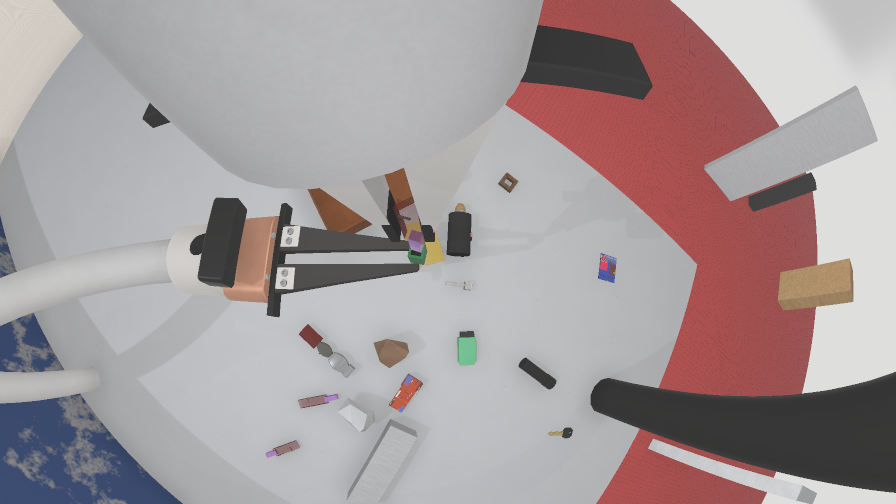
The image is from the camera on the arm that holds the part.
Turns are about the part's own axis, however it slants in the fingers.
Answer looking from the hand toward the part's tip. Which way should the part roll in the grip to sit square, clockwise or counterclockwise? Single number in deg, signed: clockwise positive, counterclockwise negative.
-17.2

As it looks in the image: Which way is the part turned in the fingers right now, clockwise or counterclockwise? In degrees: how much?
clockwise, 17.2°

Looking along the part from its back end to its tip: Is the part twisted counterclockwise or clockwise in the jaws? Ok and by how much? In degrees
clockwise, 17.2°
